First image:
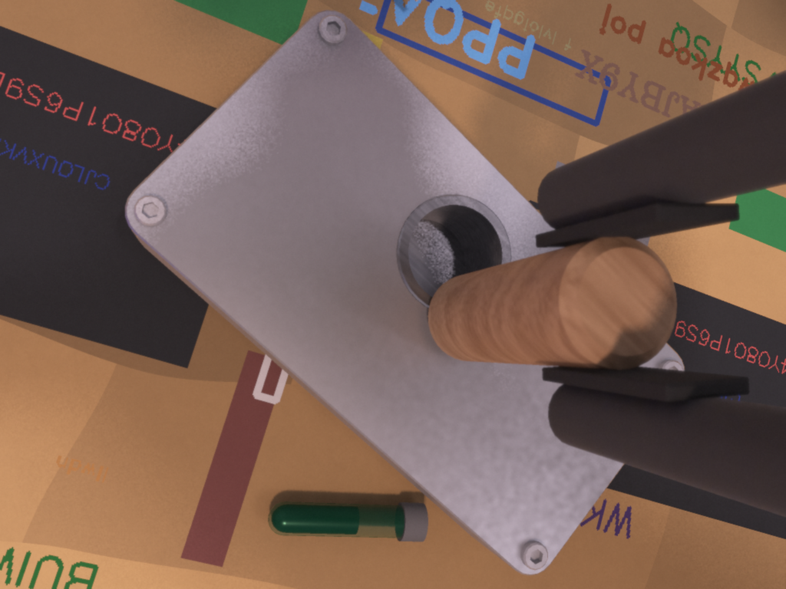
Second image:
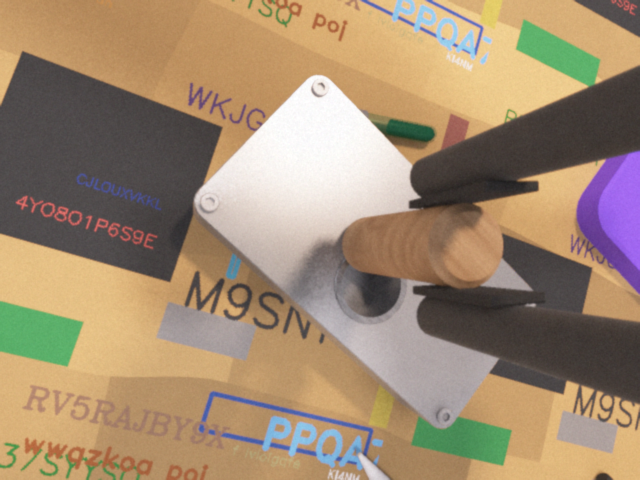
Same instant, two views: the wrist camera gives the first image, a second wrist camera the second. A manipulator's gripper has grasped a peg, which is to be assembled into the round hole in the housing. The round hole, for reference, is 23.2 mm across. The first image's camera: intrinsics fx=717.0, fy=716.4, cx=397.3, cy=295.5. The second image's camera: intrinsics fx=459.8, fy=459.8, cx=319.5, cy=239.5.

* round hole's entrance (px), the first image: [456, 254]
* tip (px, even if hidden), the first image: [466, 318]
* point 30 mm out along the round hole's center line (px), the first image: [511, 240]
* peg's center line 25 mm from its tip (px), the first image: [511, 313]
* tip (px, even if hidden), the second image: [366, 244]
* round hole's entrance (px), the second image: [371, 285]
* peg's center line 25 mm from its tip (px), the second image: [396, 244]
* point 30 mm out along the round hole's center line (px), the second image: [410, 291]
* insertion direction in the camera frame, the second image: [-0.27, 0.04, 0.96]
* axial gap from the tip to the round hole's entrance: 0 mm
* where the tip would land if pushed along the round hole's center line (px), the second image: [366, 244]
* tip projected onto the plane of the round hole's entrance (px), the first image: [465, 318]
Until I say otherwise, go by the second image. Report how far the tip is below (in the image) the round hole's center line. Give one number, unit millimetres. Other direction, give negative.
-15
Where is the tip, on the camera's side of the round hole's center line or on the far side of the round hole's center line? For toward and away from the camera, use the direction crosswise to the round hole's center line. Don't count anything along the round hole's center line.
camera's side
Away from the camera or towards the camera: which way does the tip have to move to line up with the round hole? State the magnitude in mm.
3 mm away
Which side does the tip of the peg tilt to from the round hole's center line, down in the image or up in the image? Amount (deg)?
2 deg up
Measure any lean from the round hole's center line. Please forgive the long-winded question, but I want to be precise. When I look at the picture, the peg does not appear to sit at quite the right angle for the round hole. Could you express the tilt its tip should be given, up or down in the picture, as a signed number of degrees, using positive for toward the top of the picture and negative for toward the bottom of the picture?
-2°
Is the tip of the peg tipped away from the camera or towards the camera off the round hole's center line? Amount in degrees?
0 deg
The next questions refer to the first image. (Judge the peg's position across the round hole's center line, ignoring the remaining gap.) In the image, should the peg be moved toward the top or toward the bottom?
Top
